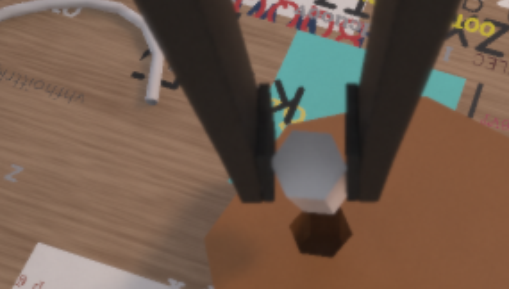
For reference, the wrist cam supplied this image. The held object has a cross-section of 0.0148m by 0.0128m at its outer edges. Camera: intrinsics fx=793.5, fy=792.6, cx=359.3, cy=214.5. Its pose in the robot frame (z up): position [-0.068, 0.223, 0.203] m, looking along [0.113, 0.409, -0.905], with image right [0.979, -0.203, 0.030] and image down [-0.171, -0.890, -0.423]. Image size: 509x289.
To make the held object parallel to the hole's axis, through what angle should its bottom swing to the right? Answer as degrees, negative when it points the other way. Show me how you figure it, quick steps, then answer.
Bottom at (321, 186)
30 mm back along its center line: (313, 172)
If it were straight, that would be at (319, 122)
The difference has a component of 7.7 px to the left
At about 4.77 px/mm, that's 7.7 / 4.77 = 1.6 mm
Its top leans asin(1.6 / 30) = 3° that way, so its bottom points to the right
Final answer: -3
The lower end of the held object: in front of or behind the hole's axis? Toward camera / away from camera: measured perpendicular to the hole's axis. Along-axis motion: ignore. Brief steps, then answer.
Bottom at (321, 186), hole at (320, 230)
Gap along the axis ≈ 19.1 mm
Pushed straight in, it lands at (322, 219)
Its miss has a component of 10.6 px away from the viewer
Scale that way ≈ 3.41 px/mm
Offset = 10.6 / 3.41 = 3.1 mm
Final answer: behind
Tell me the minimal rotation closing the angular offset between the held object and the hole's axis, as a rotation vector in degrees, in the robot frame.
[-21, 6, 0]
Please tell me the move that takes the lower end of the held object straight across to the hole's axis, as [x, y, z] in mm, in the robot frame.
[-0.9, -3.0, 0.0]
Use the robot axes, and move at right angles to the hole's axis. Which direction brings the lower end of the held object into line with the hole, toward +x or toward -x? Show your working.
Move to the right ≈ -0.5 mm, along [0.99, -0.15, 0.00]
Move away from the viewer ≈ -3.1 mm, along [0.15, 0.99, 0.00]
x: -0.5 × 0.99 + -3.1 × 0.15 = -1.0 mm
Final answer: -x
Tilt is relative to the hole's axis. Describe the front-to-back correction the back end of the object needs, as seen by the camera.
Leaning away from the camera
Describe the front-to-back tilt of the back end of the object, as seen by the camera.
Leaning toward the camera
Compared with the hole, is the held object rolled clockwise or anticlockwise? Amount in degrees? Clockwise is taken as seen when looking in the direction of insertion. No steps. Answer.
anticlockwise, 3°
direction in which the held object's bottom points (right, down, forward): [0.01, 0.06, 1.00]
